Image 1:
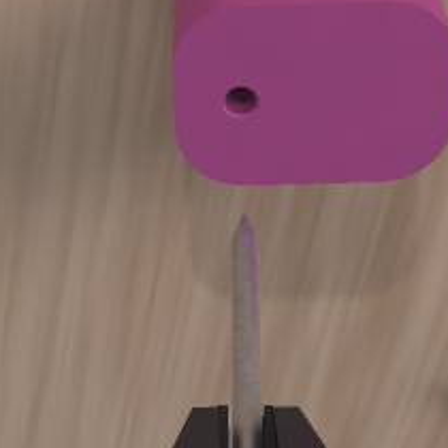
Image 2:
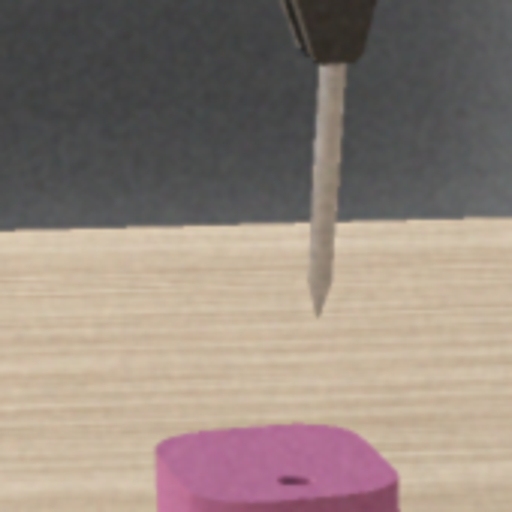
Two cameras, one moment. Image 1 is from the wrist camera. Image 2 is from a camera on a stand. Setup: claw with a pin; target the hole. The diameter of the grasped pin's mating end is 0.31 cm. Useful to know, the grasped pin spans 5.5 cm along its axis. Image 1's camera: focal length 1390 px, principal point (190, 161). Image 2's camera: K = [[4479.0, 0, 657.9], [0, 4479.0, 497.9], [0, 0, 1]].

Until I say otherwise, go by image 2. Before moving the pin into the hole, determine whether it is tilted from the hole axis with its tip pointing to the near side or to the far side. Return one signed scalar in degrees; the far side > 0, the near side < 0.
-0.2
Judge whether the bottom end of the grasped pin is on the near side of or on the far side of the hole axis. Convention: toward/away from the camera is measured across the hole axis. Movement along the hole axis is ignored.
Far side
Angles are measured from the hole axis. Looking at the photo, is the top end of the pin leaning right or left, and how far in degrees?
Right, 4.7°
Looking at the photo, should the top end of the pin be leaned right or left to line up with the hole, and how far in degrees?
Left, 4.7°
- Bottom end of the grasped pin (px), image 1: (244, 215)
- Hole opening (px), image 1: (240, 102)
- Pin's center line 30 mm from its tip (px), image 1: (247, 409)
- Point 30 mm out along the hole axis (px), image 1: (246, 242)
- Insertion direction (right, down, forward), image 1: [0.01, -0.55, 0.83]
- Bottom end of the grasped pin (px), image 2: (317, 317)
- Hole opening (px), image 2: (295, 480)
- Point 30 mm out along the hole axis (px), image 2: (289, 243)
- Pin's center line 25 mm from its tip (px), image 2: (329, 117)
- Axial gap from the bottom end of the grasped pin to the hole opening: 20.5 mm
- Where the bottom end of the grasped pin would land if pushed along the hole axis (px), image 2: (321, 478)
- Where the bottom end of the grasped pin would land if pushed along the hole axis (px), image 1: (240, 123)
